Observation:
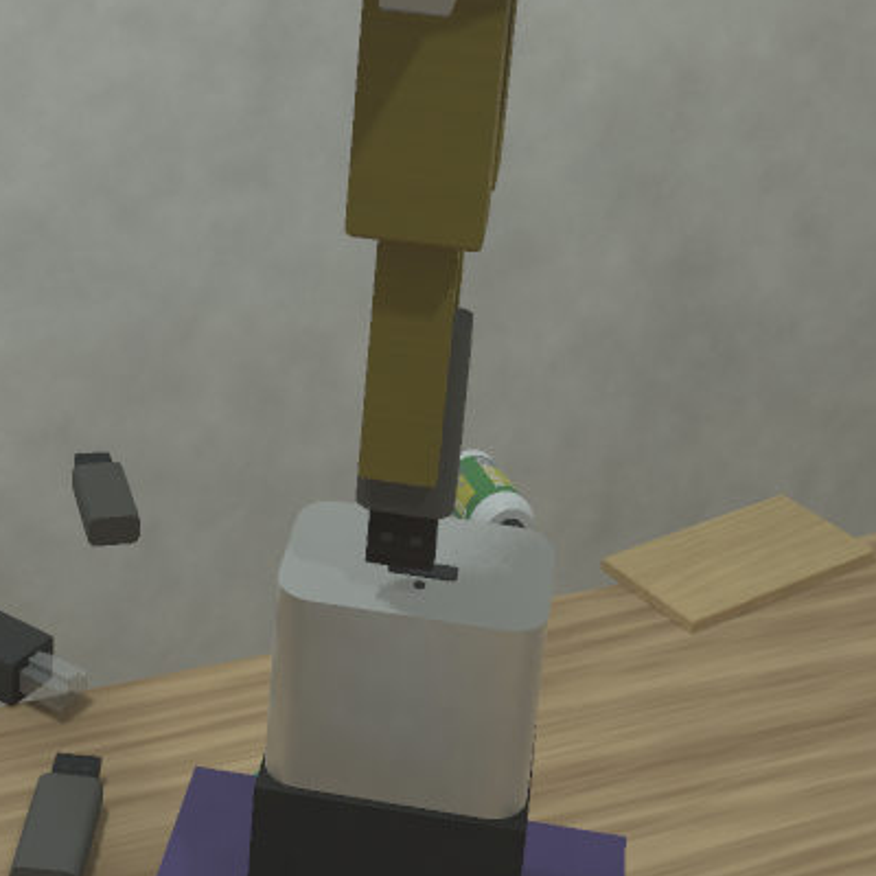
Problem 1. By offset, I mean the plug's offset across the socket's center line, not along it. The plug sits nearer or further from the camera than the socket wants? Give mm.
Nearer, 9 mm.
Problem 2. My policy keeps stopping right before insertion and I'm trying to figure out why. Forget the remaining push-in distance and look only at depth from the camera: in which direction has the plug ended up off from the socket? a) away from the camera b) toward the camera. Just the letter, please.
b
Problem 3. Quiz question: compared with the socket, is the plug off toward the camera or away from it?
Toward it
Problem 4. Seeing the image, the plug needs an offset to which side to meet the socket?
The right
